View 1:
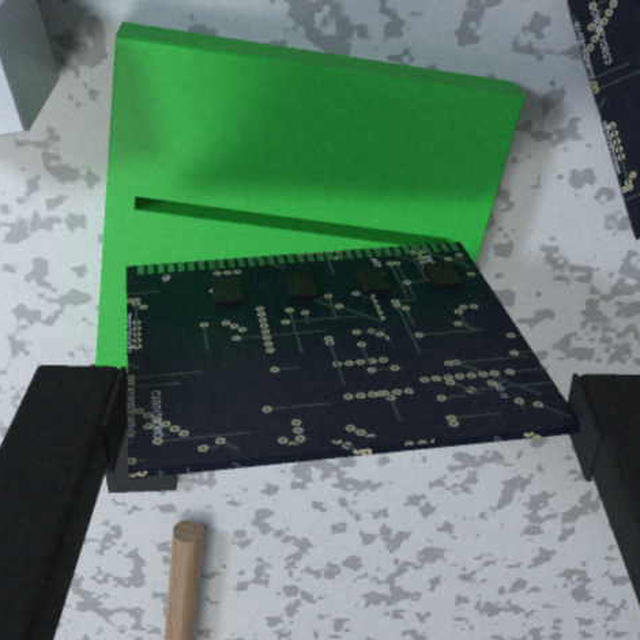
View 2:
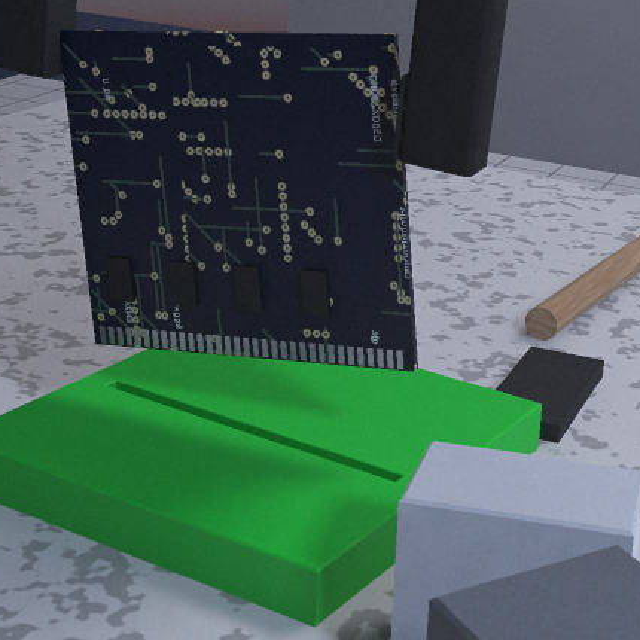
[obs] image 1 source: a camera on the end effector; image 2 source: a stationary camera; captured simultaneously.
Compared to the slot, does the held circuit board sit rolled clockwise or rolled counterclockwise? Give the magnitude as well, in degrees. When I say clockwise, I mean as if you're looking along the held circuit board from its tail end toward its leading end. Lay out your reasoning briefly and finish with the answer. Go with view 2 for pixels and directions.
Across its leading end, its midline runs from (103, 343) to (409, 369)
Matched to the slot, that would run from (120, 334) to (396, 380)
So it's rolled about 9° counterclockwise
Final answer: 9 degrees counterclockwise

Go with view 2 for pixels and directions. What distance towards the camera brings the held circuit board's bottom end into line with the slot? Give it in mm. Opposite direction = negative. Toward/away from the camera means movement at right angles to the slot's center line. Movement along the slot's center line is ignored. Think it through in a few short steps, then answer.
View 2: leading end at (251, 356), slot at (248, 428)
View 1: leading end at (296, 256), slot at (296, 224)
Let g be the gap along the axis, d the offset away from view 2's camera, and s the offset to the right in view 2
s ≈ 0.3 mm
In view 2 it looks 13.7 mm out along the axis: 0.9 g + 0.44 d = 13.7
In view 1 it looks 6.4 mm out along the axis: 0.44 g + 0.82 d + 0.37 s = 6.4
Solving: g = 15.6 mm, d = -0.7 mm
Final answer: -0.7

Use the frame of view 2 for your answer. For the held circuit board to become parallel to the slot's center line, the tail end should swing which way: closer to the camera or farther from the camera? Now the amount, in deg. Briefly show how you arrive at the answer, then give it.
If it were straight, the held circuit board would be seen about 67° from end-on
It's seen about 70° from end-on
Its tail end leans 70 - 67 = 3° farther from the camera, so its leading end points closer to the camera
Final answer: 3 degrees closer

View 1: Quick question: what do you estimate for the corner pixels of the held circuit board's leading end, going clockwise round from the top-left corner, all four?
(132, 265), (453, 241), (453, 248), (133, 272)

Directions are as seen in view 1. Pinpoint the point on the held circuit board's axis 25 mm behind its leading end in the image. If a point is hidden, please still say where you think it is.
(318, 320)

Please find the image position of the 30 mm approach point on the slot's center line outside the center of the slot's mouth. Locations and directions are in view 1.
(301, 293)

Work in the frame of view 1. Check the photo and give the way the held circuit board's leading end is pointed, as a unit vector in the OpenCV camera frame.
[-0.15, -0.53, 0.84]

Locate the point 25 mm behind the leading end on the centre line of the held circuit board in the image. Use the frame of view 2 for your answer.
(239, 231)

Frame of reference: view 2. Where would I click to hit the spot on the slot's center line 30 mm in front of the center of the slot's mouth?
(251, 284)

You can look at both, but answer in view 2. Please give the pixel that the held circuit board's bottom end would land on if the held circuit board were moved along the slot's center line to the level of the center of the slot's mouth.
(249, 429)

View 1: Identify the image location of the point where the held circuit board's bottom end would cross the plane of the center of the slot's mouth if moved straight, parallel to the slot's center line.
(294, 223)
